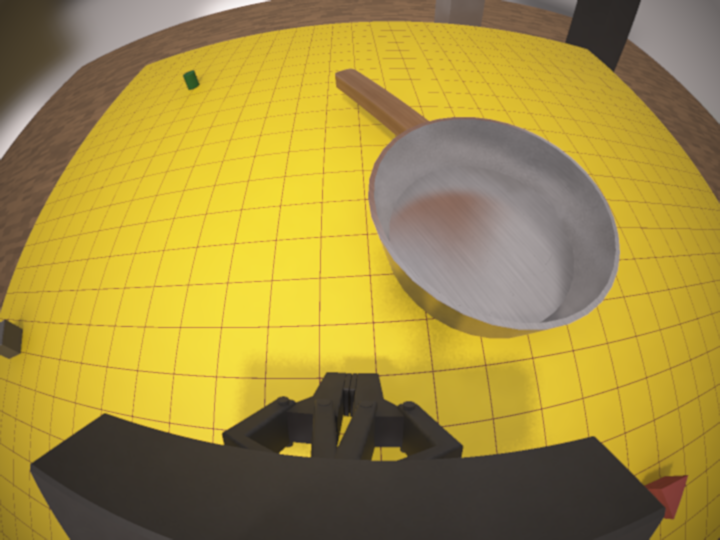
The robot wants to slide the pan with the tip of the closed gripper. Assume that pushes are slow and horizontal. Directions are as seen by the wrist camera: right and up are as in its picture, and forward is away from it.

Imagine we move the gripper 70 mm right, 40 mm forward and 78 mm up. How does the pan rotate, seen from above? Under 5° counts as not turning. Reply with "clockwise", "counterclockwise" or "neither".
neither

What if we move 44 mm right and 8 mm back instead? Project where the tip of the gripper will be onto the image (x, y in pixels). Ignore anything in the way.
(451, 389)
